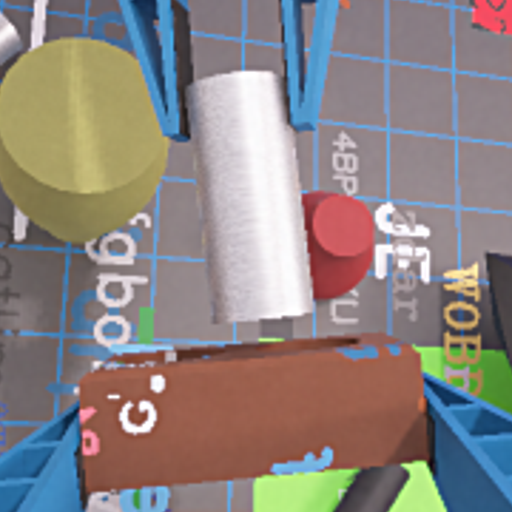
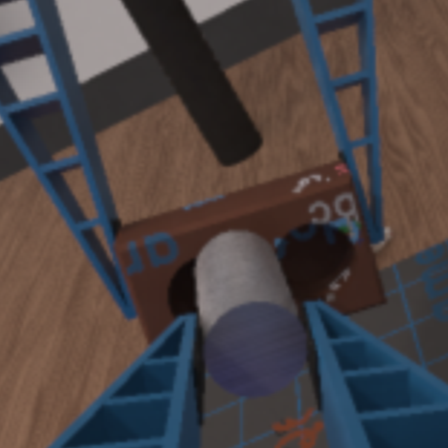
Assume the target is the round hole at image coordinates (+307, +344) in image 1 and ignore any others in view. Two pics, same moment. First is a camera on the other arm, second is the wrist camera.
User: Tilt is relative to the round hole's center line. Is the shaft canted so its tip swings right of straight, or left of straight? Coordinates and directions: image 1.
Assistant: Right
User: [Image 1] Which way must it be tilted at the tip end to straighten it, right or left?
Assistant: left
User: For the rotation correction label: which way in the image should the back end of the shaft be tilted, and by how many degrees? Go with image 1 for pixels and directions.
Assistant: Right, 2.4°
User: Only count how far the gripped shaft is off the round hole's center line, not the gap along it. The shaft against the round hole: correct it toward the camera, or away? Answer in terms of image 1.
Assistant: away
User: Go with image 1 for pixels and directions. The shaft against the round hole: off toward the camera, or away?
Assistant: toward the camera
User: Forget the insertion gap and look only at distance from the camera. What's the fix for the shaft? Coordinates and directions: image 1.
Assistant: Move it away from the camera.
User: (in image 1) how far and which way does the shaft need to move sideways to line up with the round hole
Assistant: 8 mm right
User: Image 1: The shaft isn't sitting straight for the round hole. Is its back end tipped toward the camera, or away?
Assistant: Away
